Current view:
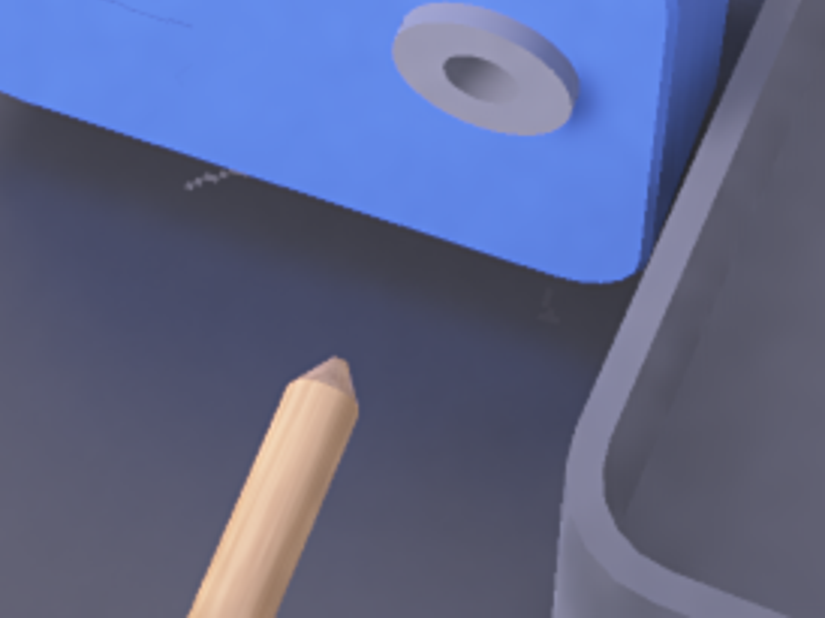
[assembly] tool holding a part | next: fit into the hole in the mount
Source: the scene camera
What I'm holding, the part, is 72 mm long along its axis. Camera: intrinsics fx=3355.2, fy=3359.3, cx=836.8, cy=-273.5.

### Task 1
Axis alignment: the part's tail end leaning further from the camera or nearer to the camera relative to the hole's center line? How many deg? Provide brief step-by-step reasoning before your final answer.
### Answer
Tip at (339, 362)
10 mm back along its center line: (284, 491)
If it were straight, that would be at (281, 493)
The difference has a component of 3.0 px nearer to the camera
At about 5.67 px/mm, that's 3.0 / 5.67 = 0.5 mm
Its tail end leans asin(0.5 / 10) = 3° that way, so its tip points further from the camera
Answer: 3° nearer
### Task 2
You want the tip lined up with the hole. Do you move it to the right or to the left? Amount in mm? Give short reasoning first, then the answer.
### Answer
Tip at (339, 362), hole at (481, 79)
Gap along the axis ≈ 24.0 mm
Pushed straight in, it lands at (466, 74)
Its miss has a component of 15.7 px to the left
Scale that way ≈ 13.93 px/mm
Offset = 15.7 / 13.93 = 1.1 mm
Answer: 1.1 mm right
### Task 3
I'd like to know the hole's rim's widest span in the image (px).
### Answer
82
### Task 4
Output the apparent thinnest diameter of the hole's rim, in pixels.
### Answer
39
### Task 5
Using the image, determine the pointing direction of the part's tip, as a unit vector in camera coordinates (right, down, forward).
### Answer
[0.26, -0.73, 0.63]
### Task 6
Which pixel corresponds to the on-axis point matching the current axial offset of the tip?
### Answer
(355, 368)
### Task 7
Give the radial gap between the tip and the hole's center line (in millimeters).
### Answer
1.1
